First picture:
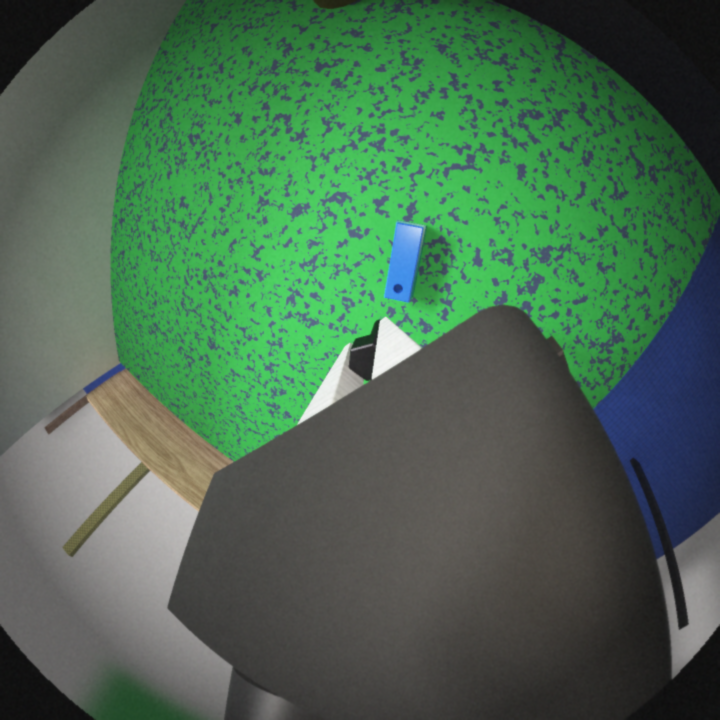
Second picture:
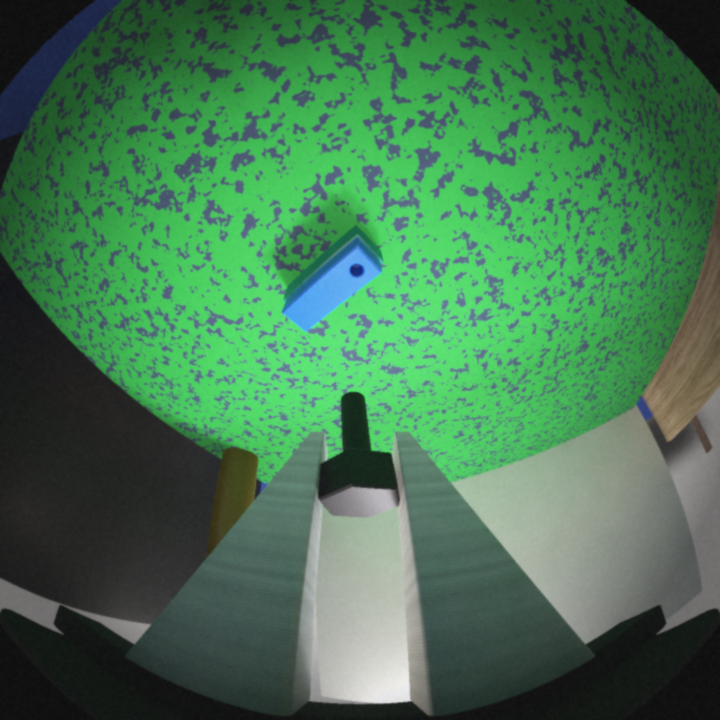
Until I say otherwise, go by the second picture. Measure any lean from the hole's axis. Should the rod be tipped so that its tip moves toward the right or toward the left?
Its tip should move toward the right.
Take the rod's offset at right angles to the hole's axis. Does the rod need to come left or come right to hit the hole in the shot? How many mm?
Right, 1.0 mm
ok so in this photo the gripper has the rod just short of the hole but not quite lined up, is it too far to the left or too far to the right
too far to the left
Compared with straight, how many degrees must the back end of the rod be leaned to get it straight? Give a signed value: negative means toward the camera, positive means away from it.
+5°
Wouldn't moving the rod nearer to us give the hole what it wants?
Yes
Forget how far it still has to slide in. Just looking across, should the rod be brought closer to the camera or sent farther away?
closer
